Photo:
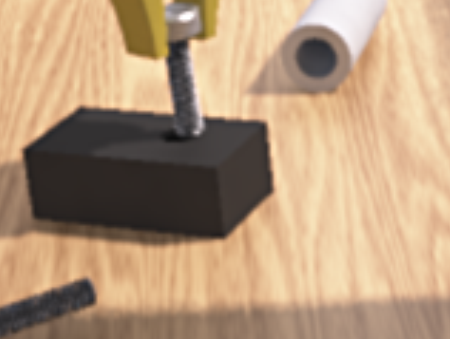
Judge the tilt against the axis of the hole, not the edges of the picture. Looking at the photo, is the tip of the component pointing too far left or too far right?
It's pointing too far right.
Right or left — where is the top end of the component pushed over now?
It is pushed over to the left.
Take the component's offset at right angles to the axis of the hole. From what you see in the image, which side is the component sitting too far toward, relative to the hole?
The right
